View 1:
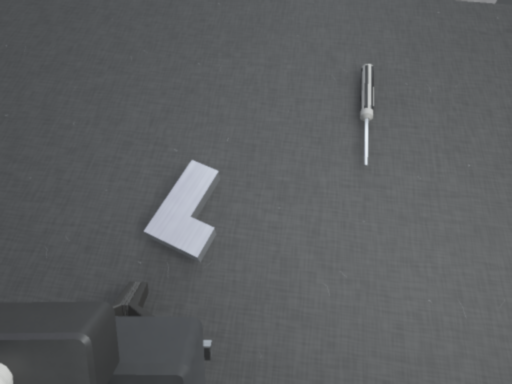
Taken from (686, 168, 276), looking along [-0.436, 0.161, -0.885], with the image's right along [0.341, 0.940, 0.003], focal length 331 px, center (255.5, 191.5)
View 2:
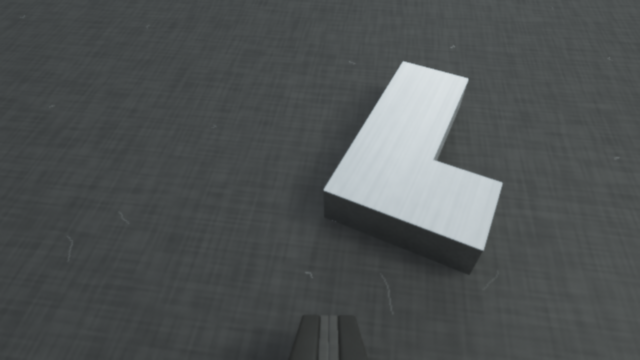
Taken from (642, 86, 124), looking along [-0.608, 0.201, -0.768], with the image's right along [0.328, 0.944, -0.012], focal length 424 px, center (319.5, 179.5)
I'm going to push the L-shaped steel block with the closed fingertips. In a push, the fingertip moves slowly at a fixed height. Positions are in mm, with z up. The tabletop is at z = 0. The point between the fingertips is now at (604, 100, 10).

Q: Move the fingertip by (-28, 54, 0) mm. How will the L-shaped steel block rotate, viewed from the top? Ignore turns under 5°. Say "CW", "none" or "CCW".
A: CCW

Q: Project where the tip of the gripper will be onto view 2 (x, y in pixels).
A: (450, 201)
